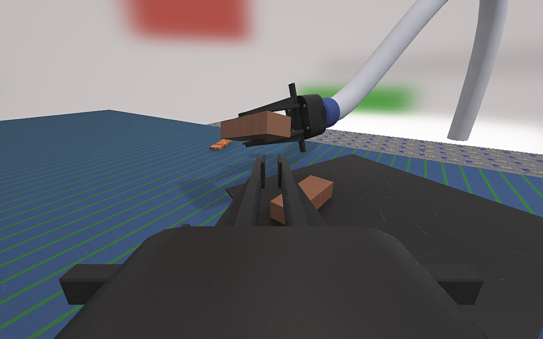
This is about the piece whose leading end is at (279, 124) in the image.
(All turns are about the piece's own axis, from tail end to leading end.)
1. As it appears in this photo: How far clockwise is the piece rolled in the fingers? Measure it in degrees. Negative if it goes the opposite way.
17
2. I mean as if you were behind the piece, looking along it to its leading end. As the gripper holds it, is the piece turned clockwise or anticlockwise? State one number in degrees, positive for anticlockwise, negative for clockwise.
17
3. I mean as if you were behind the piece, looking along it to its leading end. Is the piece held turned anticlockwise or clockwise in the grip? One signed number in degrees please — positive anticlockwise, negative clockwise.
17
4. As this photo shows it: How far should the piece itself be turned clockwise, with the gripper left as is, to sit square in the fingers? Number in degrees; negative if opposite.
-17
